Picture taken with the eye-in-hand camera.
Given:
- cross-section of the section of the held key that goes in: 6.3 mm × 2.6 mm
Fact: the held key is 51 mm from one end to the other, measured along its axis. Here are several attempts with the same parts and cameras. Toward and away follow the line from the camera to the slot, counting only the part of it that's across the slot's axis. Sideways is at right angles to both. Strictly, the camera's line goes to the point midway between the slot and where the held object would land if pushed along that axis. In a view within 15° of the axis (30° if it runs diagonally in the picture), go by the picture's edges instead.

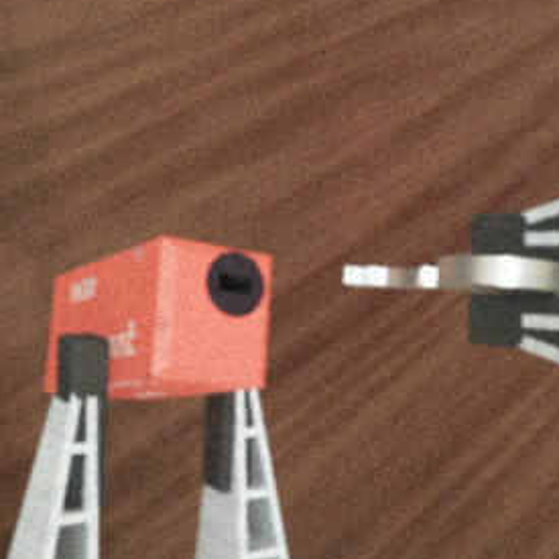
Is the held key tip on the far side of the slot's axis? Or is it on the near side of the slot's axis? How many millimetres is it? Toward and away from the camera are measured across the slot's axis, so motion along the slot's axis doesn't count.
8 mm to the far side
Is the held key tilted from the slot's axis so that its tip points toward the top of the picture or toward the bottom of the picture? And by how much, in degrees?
9 degrees up
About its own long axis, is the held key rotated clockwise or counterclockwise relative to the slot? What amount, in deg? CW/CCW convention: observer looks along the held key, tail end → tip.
2 degrees counterclockwise

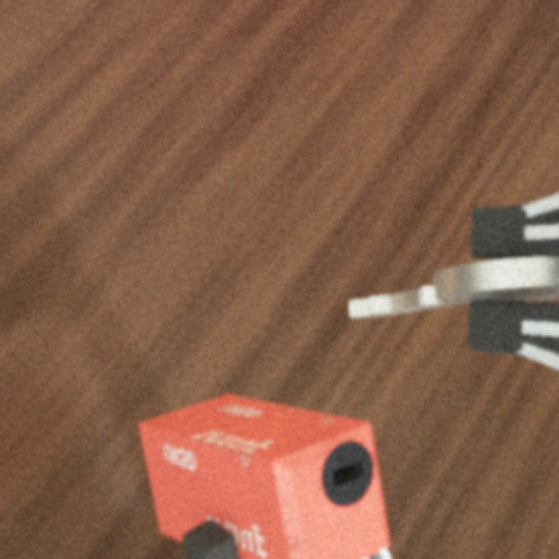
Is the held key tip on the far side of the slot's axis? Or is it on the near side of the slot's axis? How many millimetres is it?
14 mm to the near side
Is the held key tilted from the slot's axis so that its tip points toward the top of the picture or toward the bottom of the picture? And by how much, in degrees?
7 degrees down
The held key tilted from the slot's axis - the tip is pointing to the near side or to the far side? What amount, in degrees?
3 degrees to the far side
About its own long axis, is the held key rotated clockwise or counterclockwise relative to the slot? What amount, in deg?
14 degrees clockwise

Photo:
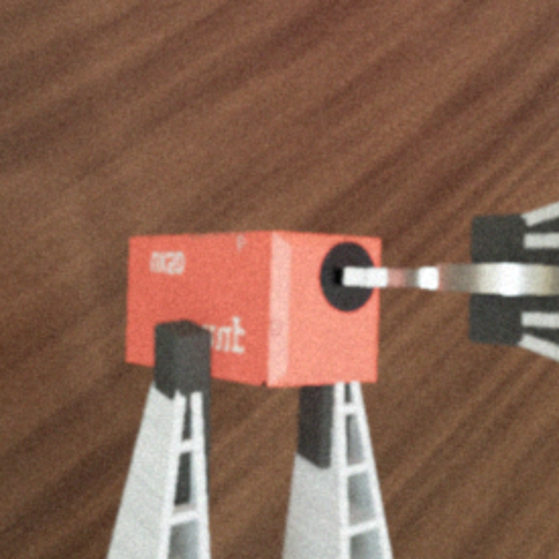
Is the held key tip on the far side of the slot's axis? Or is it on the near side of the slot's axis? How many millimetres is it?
0 mm
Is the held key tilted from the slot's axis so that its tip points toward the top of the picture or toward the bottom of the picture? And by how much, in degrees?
0 degrees
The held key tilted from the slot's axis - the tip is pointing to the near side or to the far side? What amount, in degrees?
0 degrees
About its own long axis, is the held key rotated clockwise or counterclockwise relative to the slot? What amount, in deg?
0 degrees

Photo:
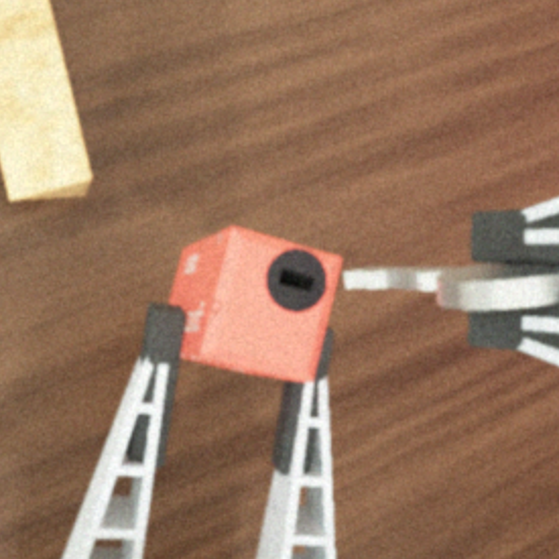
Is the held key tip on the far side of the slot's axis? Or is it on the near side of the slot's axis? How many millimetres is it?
2 mm to the far side
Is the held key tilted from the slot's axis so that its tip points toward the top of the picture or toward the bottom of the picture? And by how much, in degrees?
6 degrees up
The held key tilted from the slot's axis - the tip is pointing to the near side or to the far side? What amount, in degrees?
17 degrees to the near side
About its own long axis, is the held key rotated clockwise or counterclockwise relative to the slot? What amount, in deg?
25 degrees counterclockwise

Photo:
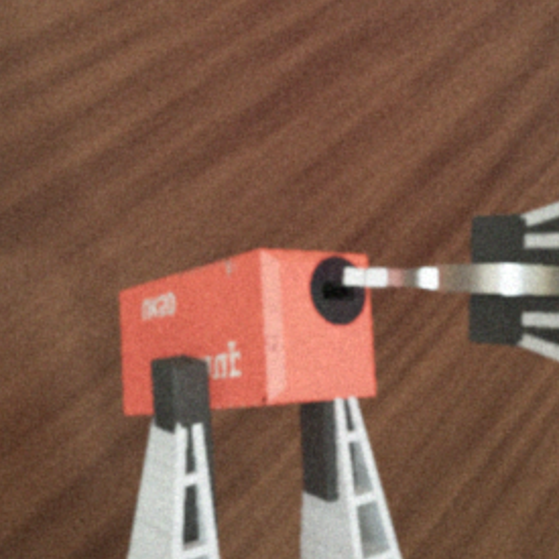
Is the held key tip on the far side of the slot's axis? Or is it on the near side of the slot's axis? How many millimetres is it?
0 mm
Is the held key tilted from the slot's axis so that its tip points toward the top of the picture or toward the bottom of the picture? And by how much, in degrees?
9 degrees up
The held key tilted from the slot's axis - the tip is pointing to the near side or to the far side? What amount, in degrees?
2 degrees to the far side
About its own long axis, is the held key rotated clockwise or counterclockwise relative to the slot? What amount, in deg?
0 degrees

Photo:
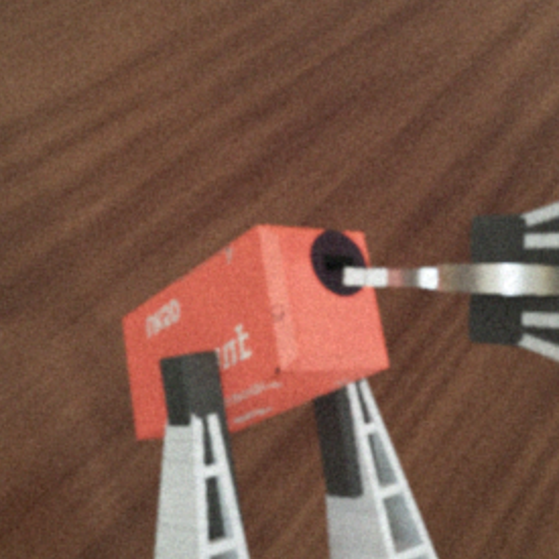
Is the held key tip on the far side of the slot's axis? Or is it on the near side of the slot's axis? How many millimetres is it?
2 mm to the near side
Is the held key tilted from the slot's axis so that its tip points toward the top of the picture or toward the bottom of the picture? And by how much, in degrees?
17 degrees up
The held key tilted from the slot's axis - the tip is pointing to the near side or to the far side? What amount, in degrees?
9 degrees to the far side
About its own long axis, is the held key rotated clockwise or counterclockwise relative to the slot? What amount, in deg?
0 degrees

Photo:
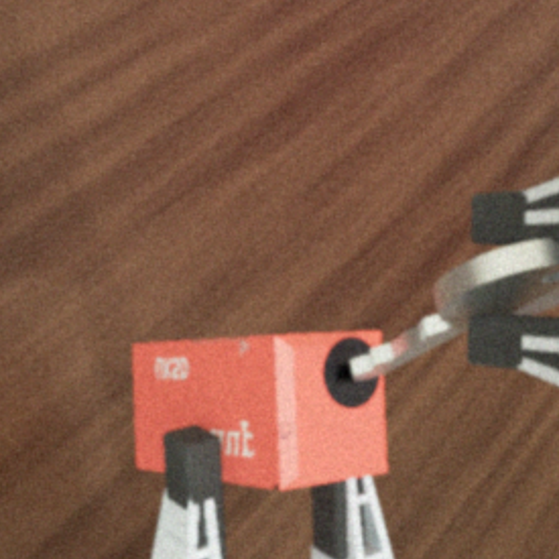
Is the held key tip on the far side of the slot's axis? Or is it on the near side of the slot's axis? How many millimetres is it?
1 mm to the near side
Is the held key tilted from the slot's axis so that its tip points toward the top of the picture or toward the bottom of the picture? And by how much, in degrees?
18 degrees down
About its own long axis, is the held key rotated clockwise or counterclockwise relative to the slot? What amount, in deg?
1 degree clockwise
